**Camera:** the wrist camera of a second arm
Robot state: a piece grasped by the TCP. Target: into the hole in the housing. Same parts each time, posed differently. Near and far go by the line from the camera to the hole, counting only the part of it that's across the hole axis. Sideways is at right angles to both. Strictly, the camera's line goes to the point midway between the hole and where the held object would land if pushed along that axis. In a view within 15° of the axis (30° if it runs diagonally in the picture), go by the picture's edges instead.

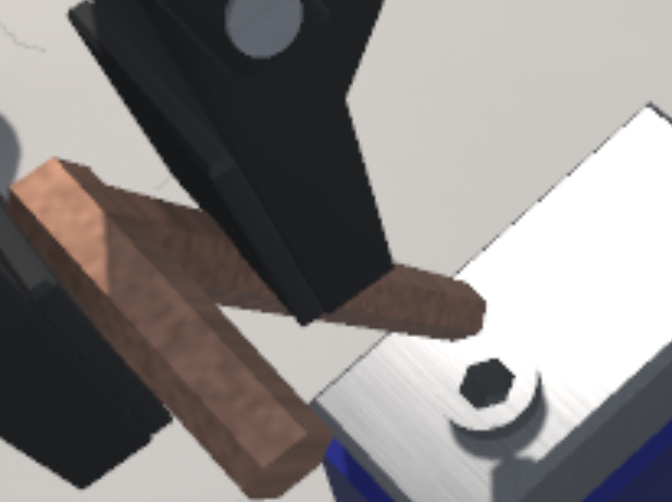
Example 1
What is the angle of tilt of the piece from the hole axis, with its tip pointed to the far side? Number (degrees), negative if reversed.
19

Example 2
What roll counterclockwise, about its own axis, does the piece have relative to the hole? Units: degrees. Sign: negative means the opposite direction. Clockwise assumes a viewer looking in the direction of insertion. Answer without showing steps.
-3

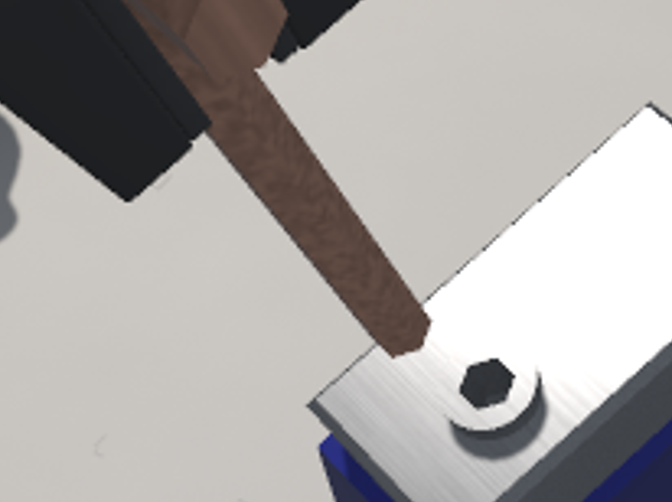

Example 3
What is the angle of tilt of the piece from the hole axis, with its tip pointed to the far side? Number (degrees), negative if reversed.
0

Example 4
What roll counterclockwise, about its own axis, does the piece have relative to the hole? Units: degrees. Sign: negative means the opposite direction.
1

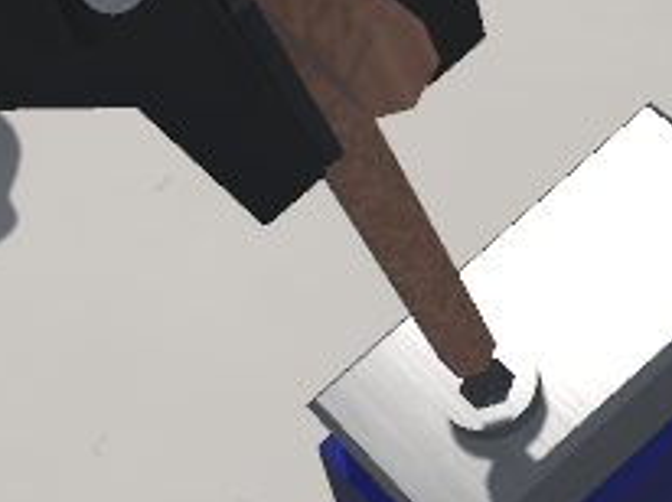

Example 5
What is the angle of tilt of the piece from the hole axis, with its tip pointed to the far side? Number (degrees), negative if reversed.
0

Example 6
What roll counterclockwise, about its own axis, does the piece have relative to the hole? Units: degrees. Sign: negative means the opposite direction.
0

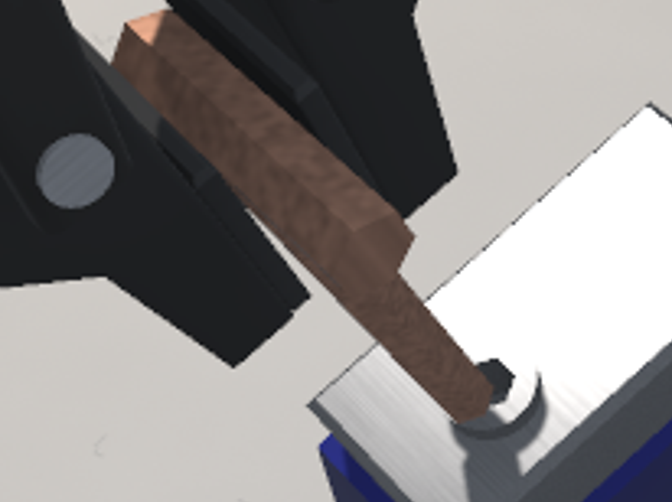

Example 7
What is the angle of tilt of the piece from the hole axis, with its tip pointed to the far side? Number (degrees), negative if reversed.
4

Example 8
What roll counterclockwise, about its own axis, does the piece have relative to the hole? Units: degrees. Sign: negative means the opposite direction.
1

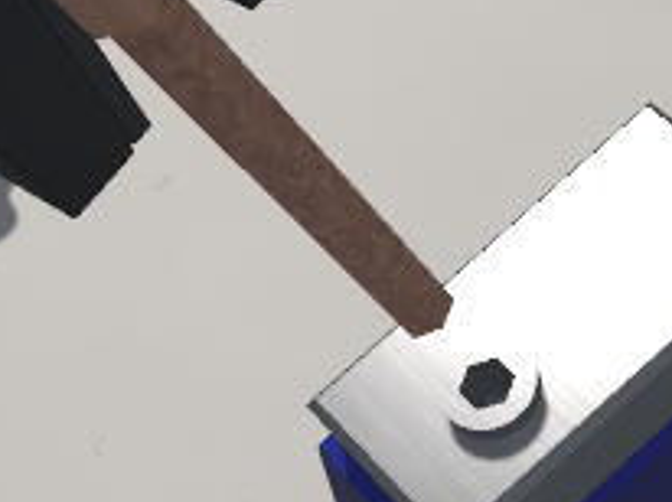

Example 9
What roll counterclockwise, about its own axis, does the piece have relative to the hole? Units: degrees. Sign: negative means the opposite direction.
-2

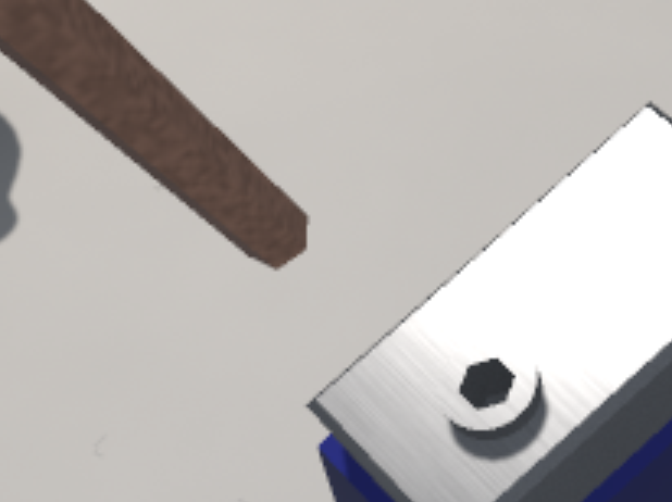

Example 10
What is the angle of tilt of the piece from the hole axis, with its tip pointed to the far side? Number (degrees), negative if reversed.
6

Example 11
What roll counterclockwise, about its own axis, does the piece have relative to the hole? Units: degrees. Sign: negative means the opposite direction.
17

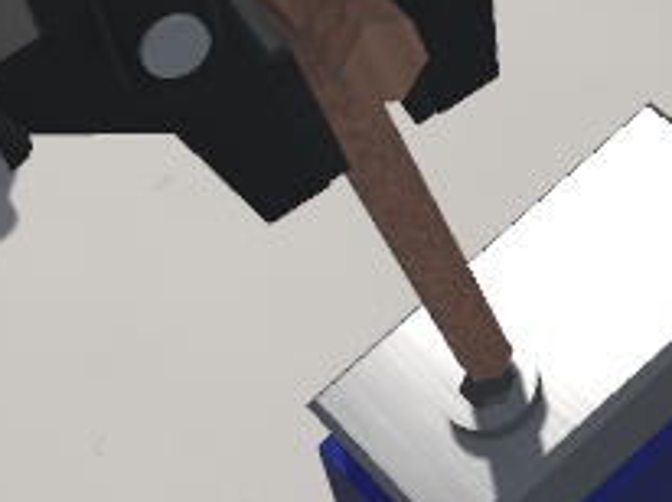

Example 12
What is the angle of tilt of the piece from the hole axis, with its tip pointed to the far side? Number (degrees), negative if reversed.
-4

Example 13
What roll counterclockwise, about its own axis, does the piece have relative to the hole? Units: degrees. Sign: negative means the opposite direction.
-5

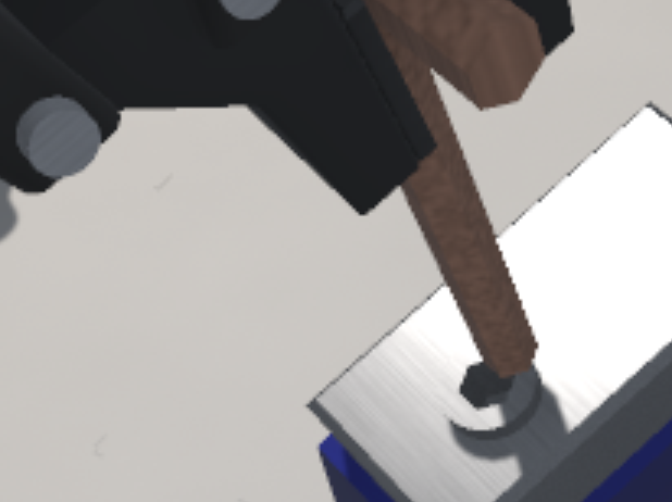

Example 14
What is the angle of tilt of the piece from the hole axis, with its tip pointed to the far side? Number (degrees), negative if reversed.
-1

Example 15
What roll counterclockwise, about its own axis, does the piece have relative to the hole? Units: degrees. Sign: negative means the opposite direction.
0
